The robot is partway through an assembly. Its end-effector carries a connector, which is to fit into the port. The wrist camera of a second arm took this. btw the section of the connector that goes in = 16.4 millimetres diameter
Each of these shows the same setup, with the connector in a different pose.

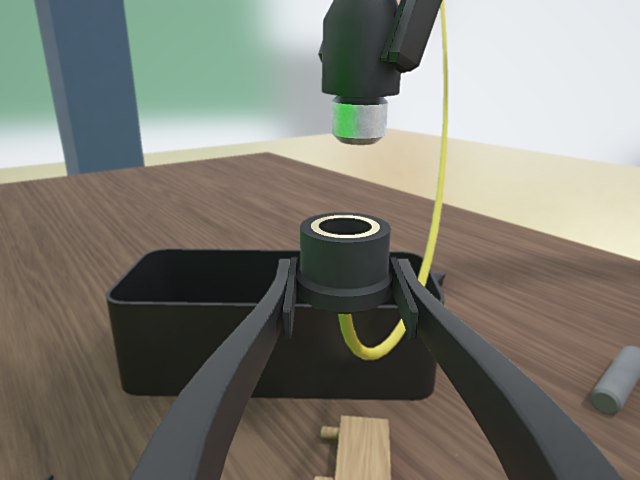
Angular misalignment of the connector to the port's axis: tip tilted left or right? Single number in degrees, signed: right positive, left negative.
-1

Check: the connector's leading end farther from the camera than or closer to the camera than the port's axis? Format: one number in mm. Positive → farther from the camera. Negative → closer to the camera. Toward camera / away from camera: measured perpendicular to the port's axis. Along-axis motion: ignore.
0.7

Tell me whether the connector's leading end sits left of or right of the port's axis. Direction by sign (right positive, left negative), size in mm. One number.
3.3
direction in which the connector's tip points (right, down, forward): [-0.02, 0.92, 0.40]
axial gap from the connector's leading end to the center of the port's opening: 26.8 mm

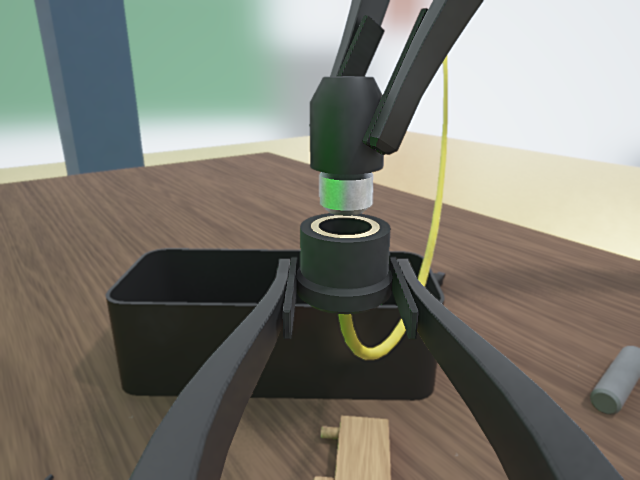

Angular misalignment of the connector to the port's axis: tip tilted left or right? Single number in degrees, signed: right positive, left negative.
0

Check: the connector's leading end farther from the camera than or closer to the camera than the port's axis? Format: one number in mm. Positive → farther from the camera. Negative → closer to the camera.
0.1

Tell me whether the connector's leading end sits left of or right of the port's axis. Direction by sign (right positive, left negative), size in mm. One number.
0.1
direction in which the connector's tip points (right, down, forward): [0.00, 0.94, 0.35]
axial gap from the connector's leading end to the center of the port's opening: 5.2 mm

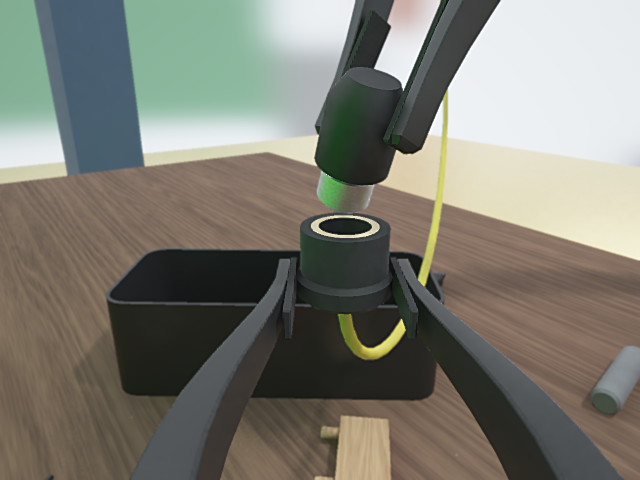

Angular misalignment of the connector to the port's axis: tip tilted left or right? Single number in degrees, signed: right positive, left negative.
-12

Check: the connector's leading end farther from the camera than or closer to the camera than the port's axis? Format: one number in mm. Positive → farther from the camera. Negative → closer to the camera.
-1.0

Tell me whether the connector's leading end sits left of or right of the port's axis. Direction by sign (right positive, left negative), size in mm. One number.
-1.4
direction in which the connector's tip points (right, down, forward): [-0.19, 0.76, 0.62]
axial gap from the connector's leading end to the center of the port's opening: 8.0 mm
